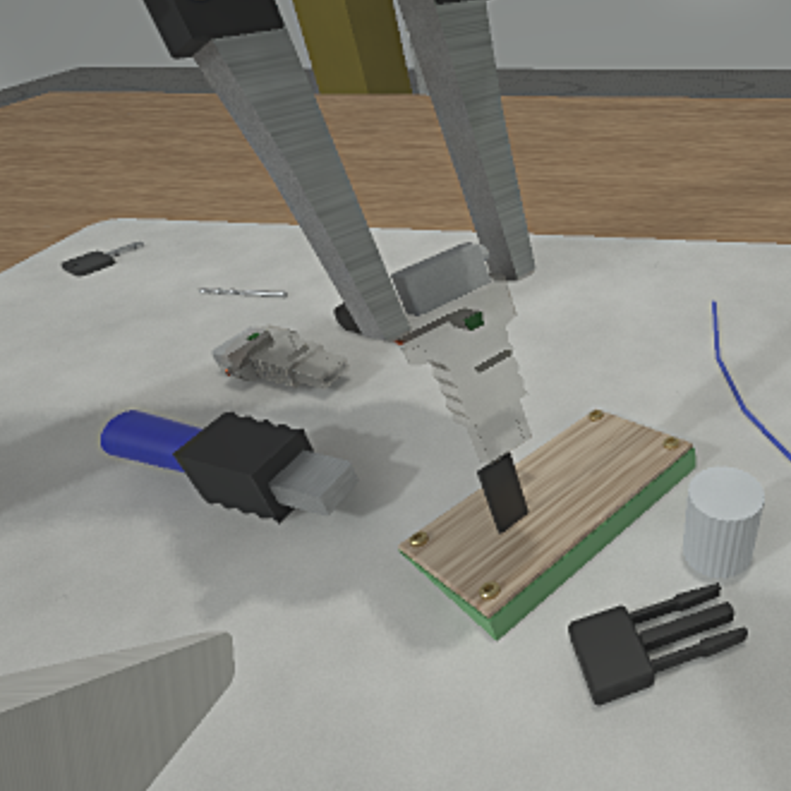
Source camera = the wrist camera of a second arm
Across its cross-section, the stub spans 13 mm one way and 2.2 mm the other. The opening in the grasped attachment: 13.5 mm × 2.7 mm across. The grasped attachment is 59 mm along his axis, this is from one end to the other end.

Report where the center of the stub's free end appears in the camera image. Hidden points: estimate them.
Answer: (494, 462)

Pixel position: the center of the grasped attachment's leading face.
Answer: (506, 448)

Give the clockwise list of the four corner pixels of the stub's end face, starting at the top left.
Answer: (475, 472), (507, 450), (512, 453), (479, 474)

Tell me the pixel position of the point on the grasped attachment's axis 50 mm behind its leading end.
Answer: (448, 293)

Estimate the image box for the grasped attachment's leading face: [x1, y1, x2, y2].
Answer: [478, 432, 533, 465]

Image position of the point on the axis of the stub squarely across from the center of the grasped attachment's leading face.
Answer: (492, 457)

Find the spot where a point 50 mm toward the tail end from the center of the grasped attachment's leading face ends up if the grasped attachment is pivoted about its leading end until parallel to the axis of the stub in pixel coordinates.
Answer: (458, 293)

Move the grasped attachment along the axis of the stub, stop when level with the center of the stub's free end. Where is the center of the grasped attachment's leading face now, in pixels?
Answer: (507, 453)

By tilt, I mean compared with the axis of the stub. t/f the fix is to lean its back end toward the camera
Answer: true

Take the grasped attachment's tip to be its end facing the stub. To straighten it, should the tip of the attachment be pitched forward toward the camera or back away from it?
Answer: The tip should be pitched back away from the camera.

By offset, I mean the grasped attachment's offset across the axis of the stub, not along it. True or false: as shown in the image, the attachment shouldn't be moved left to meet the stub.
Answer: False

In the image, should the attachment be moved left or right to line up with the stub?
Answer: Left

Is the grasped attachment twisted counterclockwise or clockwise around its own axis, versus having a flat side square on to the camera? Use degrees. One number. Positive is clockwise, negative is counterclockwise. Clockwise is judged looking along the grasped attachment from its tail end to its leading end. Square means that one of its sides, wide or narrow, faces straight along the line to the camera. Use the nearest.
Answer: -27

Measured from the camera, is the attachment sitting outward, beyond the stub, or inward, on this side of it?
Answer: Outward

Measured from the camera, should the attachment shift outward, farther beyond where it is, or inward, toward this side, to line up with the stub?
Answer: Inward

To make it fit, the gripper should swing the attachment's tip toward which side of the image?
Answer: Left
